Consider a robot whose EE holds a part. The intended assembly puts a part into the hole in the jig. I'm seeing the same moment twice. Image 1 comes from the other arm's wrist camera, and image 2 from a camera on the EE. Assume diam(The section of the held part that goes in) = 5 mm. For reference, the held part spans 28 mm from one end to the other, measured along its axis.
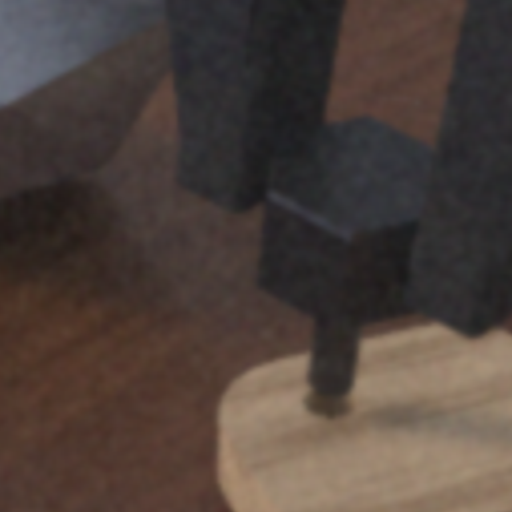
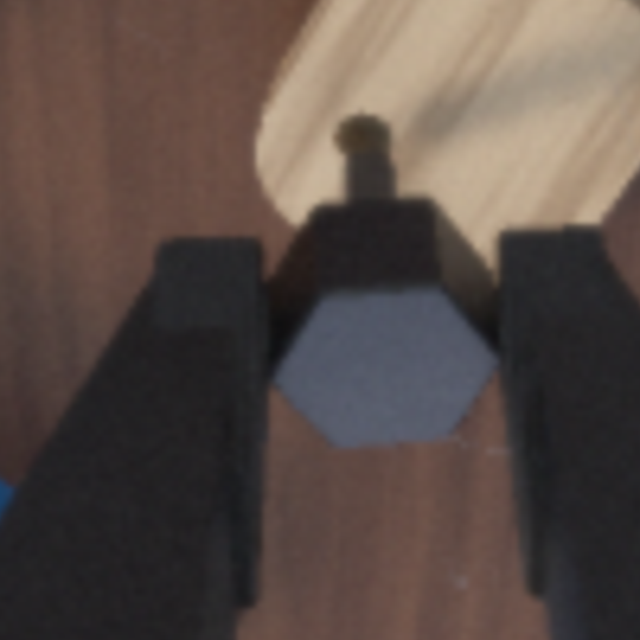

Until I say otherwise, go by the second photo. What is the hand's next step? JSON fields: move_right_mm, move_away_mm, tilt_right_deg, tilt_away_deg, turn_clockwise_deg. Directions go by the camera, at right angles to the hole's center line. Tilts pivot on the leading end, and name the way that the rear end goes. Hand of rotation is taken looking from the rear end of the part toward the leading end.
{"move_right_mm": -0.9, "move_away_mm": -0.9, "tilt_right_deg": -9, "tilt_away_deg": -3, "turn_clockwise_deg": 0}

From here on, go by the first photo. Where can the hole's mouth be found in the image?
x=330, y=402

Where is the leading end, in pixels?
x=330, y=385

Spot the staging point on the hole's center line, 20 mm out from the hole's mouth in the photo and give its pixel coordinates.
x=336, y=239

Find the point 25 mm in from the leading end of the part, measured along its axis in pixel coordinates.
x=356, y=198

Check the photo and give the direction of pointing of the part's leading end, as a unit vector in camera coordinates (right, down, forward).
[-0.18, 0.61, 0.77]

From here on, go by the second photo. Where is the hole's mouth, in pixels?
x=364, y=139

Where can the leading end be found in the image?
x=368, y=167

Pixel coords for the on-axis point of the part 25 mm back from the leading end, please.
x=384, y=345

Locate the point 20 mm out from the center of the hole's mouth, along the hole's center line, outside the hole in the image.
x=341, y=261

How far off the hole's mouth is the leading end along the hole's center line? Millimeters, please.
3 mm

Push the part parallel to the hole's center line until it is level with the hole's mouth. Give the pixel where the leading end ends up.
x=371, y=149

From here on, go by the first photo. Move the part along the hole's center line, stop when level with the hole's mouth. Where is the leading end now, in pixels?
x=329, y=409

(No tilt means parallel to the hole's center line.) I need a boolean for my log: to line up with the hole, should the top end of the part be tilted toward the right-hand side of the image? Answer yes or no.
no

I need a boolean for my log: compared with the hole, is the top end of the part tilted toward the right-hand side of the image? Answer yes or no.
yes
